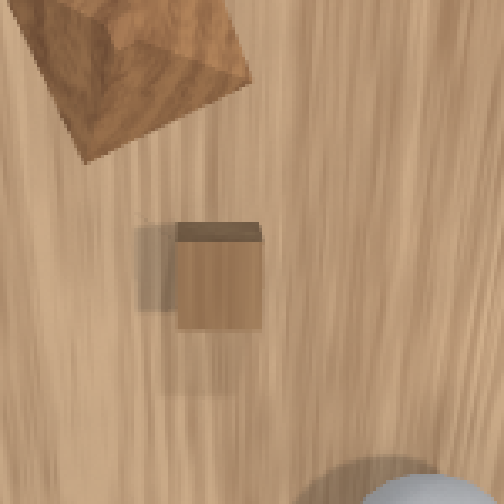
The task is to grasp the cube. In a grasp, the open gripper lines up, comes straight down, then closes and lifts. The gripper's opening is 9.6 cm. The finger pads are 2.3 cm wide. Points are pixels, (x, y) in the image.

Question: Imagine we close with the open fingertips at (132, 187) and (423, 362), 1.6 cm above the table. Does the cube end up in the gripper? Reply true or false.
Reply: true
